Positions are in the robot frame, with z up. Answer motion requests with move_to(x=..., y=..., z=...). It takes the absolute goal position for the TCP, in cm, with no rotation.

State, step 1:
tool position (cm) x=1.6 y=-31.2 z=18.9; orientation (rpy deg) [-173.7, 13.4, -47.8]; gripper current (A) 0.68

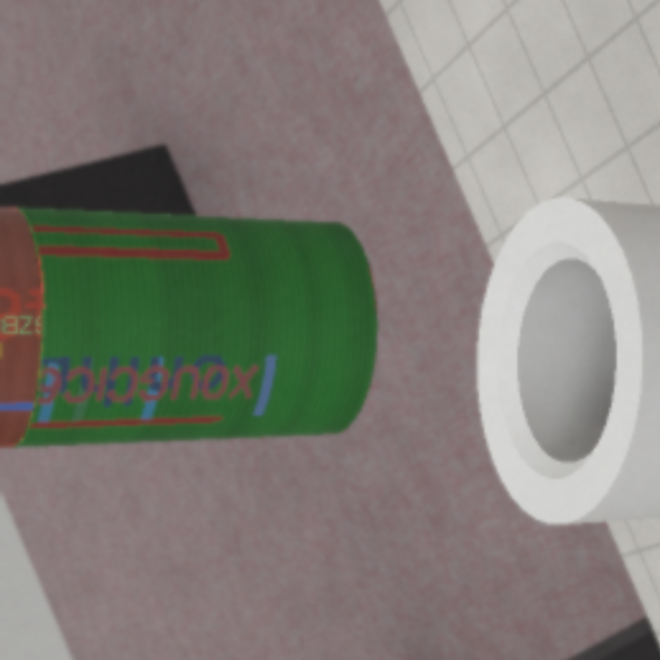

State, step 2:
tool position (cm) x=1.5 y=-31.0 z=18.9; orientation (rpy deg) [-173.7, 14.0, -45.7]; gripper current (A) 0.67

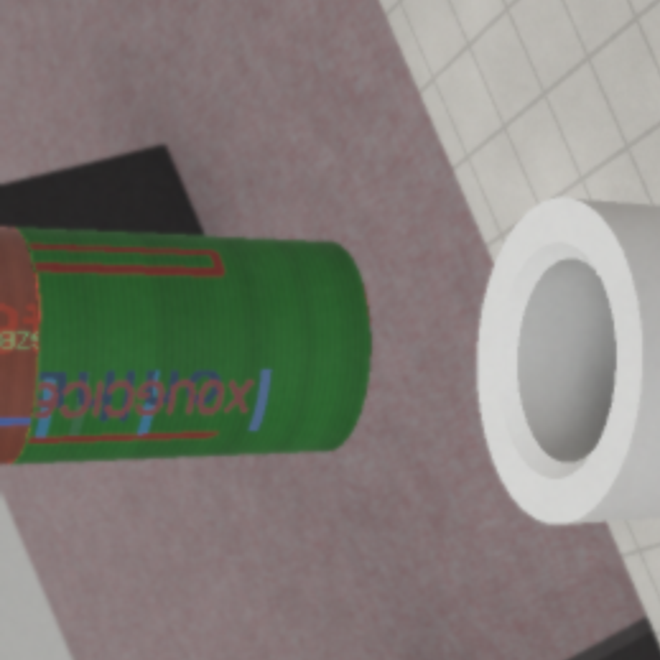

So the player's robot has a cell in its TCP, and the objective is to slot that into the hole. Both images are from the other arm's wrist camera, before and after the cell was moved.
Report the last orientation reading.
[-173.7, 14.0, -45.7]
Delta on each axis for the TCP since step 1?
x=-0.1 y=0.2 z=0.0
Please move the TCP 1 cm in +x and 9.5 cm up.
move_to(x=2.5, y=-31.0, z=28.4)
